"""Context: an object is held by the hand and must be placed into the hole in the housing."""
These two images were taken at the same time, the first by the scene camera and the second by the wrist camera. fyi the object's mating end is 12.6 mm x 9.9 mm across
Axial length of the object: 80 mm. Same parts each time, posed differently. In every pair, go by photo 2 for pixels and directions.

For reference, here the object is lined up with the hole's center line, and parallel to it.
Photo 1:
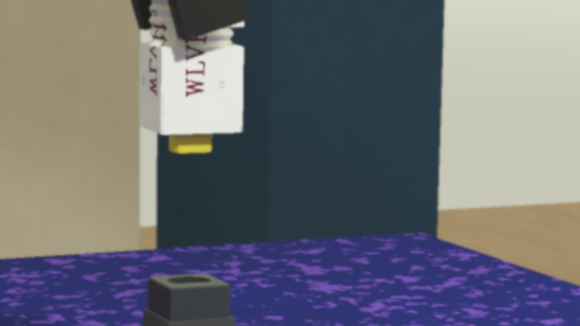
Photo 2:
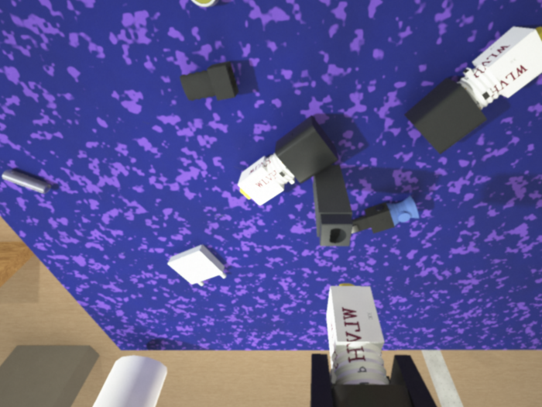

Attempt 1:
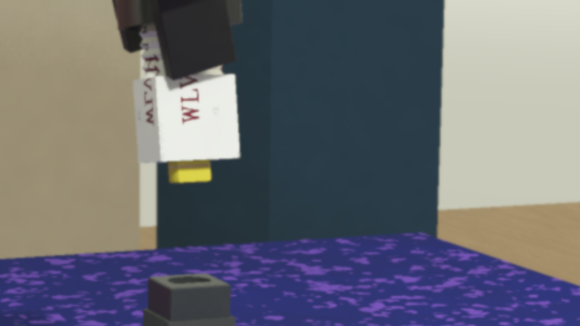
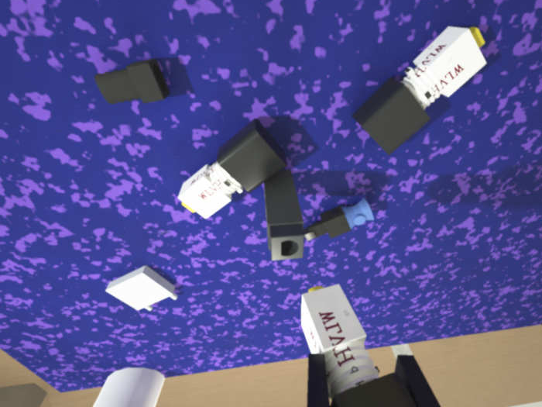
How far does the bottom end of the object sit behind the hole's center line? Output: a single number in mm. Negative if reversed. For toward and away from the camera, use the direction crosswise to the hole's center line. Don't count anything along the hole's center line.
5.9
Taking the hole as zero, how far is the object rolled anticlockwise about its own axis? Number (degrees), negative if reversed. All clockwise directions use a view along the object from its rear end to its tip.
2
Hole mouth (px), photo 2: (287, 248)

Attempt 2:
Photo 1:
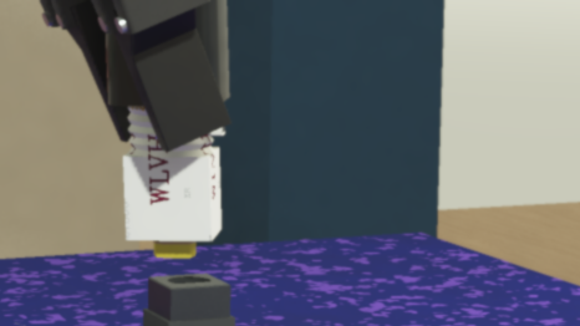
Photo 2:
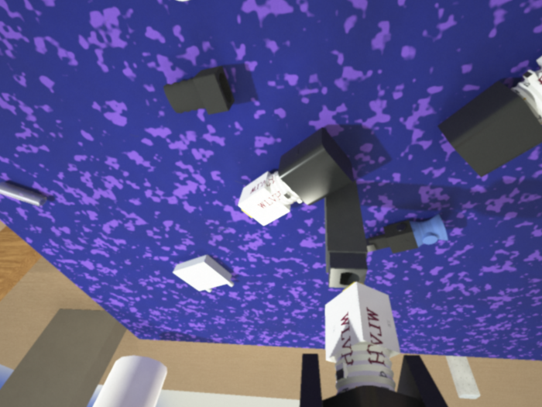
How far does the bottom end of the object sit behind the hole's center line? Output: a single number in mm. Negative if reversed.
-3.1
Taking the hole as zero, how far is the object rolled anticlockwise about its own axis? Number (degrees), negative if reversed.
-31
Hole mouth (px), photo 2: (347, 279)

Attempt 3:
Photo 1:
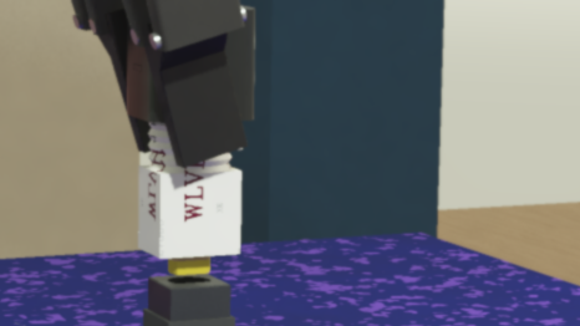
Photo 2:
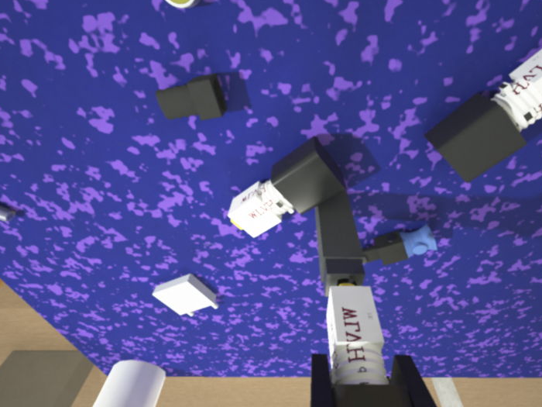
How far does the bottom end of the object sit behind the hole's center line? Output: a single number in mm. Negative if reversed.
-0.1
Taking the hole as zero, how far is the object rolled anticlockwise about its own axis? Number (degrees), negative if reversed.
0
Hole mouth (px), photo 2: (344, 286)

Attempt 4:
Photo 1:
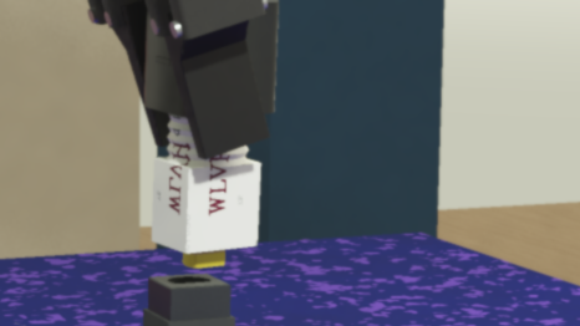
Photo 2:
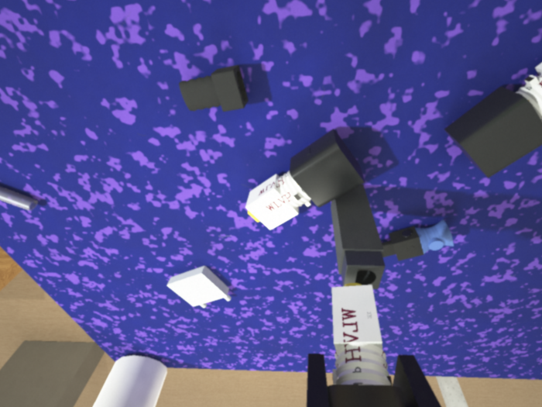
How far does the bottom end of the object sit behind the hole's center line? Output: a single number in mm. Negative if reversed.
0.7
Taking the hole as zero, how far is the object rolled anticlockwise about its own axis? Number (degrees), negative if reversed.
13
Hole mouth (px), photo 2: (363, 278)

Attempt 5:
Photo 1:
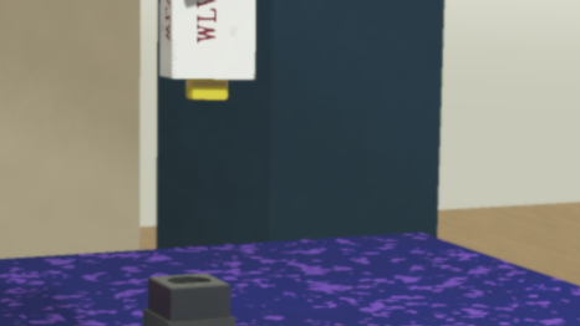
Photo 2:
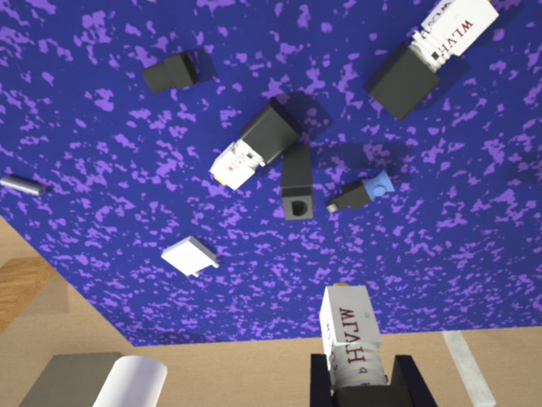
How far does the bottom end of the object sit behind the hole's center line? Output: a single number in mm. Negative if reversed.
13.1
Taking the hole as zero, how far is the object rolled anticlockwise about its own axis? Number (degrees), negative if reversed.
-9
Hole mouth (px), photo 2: (297, 208)
